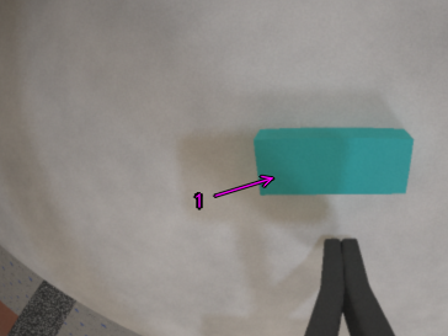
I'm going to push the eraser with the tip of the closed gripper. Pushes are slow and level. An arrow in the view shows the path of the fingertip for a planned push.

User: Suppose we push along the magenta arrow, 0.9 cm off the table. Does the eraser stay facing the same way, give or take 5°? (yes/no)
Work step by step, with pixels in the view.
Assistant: The push goes from (215, 195) to (272, 178).
In the view, it goes mostly right.
The center of mass is at (333, 160).
The push's line passes through the center of mass.
Pushing right, through the center of mass, slides it with almost no turn.
Answer: yes
